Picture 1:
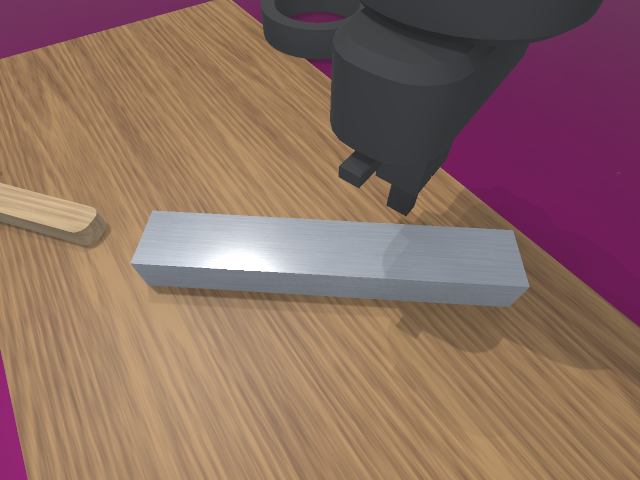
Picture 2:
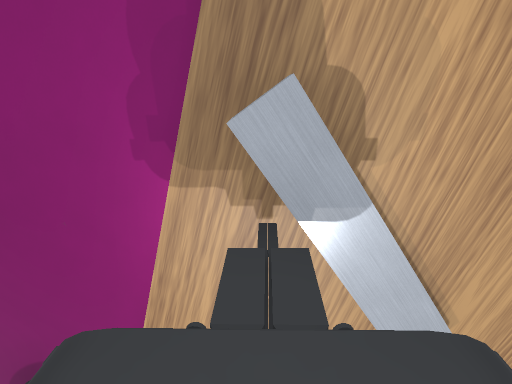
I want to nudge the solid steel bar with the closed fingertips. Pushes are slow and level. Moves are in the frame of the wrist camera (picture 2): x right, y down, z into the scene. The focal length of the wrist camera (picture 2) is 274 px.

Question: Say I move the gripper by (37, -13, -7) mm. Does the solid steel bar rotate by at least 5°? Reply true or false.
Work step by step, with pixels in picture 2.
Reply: The push goes from (267, 234) to (346, 207).
In picture 2, it goes mostly right.
The center of mass is at (361, 250). Projected to the push's height, it's at (364, 256).
The push's line passes above the center of mass.
Pushing right, above the center of mass, turns it clockwise.
Answer: true
